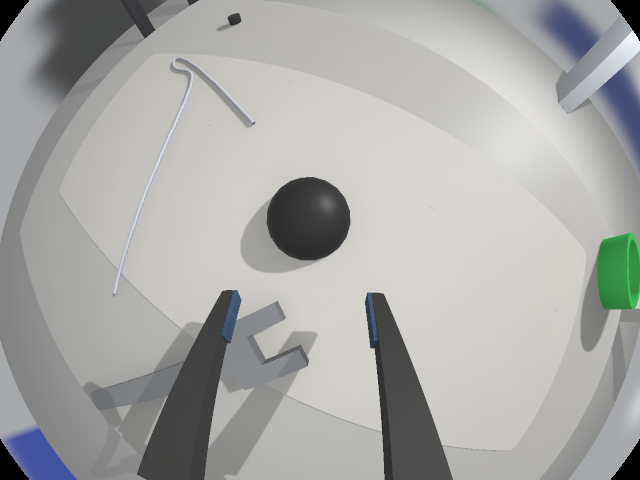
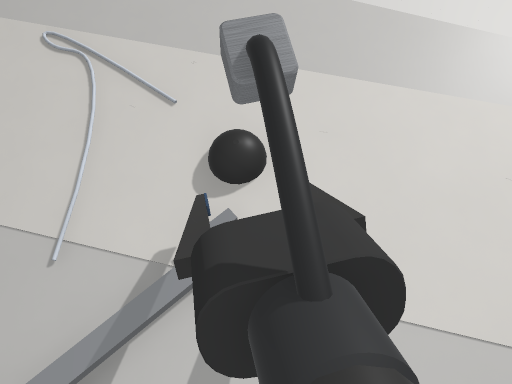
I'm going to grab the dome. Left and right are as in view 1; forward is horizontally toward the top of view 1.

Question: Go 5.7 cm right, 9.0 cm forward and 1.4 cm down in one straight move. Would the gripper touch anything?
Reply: Yes.
